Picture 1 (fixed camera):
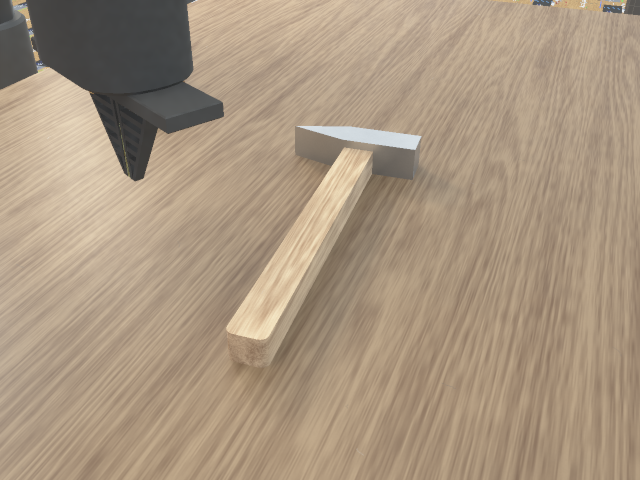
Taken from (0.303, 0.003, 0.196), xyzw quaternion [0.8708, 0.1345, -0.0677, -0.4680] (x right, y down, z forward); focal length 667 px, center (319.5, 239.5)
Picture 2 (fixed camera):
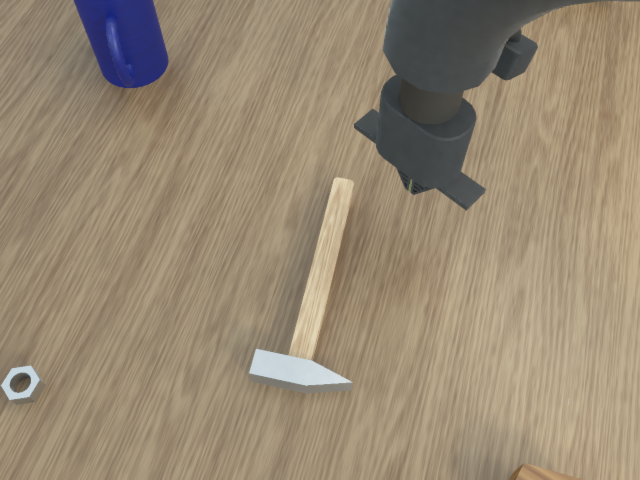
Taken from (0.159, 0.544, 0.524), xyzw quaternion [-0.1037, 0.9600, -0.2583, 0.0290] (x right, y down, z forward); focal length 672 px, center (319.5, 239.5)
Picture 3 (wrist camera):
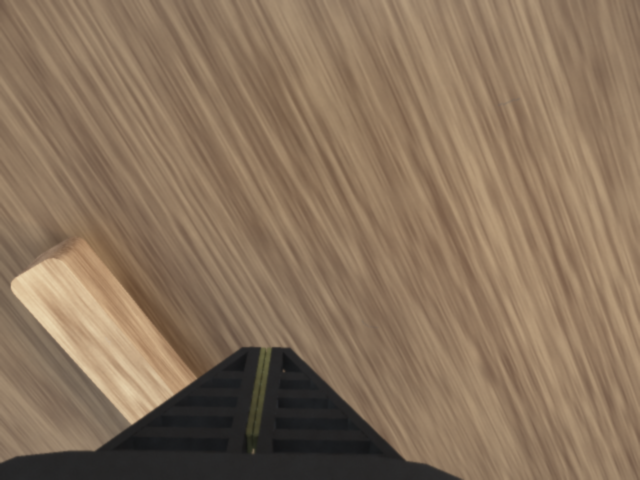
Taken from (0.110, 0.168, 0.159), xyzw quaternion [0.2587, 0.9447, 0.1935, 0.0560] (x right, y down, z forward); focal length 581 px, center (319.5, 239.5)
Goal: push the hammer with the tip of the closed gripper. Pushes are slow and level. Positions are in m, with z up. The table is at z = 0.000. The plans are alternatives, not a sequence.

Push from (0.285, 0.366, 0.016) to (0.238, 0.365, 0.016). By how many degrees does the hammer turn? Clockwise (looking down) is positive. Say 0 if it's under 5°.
0

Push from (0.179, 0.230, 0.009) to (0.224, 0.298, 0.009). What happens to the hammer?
It slides, and turns counterclockwise by about 20° (seen from above).

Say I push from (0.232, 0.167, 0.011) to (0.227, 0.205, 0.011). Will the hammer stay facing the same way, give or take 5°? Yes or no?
Yes
